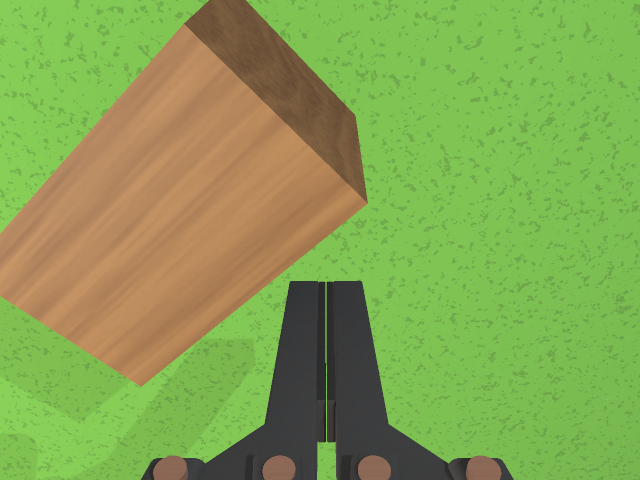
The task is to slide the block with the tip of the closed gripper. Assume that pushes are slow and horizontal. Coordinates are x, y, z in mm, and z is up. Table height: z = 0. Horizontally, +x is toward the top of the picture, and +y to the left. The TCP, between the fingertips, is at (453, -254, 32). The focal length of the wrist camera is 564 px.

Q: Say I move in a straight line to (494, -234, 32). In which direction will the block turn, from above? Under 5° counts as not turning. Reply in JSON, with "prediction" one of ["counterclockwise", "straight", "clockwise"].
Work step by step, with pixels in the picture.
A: The push goes from (325, 300) to (216, 118).
In the picture, it goes mostly up.
The center of mass is at (184, 184). Projected to the push's height, it's at (174, 206).
The push's line passes right of the center of mass.
Pushing up, right of the center of mass, turns it counterclockwise.
Answer: {"prediction": "counterclockwise"}

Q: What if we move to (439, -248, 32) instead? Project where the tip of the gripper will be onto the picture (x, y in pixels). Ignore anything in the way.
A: (300, 349)
